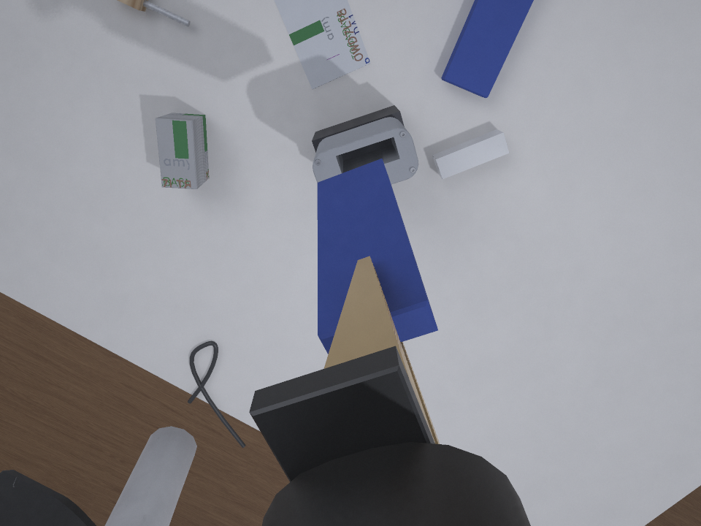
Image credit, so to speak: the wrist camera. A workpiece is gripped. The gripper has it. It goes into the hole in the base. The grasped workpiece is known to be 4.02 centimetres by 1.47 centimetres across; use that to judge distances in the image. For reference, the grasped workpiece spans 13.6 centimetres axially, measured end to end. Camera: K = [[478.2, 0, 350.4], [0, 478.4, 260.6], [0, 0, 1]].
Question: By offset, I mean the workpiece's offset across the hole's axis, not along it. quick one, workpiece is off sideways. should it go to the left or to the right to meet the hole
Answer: to the right
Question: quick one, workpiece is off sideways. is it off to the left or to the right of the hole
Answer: to the left
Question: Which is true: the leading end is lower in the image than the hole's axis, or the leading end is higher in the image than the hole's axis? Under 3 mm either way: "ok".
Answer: lower
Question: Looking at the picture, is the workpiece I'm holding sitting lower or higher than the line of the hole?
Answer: lower
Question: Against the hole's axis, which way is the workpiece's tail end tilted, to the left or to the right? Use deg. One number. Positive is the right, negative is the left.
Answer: 3
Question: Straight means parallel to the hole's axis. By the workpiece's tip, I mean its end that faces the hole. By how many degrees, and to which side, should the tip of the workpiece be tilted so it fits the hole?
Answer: 3° to the right
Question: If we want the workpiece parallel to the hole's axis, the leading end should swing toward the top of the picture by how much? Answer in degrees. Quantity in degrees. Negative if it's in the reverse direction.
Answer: -9
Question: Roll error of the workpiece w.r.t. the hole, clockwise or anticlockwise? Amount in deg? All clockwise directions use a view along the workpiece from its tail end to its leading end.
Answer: anticlockwise, 3°
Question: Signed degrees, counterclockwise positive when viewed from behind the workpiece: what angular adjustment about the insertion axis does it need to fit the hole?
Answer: -3
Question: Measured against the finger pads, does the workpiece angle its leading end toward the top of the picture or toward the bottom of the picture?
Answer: up
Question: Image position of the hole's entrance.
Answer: [367, 157]
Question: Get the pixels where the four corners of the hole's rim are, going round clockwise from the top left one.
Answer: [335, 156], [393, 136], [400, 158], [342, 177]
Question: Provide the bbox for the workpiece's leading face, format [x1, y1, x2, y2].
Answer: [320, 160, 387, 200]
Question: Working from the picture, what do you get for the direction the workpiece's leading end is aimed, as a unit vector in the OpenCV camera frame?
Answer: [-0.06, -0.54, 0.84]
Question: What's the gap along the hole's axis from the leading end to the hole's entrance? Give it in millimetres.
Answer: Hard to tell from nearly end-on: about 17 to 51 mm. A look from the side would help.
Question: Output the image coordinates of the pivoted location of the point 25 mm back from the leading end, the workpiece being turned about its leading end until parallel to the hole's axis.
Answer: [354, 191]
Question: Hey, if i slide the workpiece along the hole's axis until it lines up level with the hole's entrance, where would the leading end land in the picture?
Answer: [352, 163]
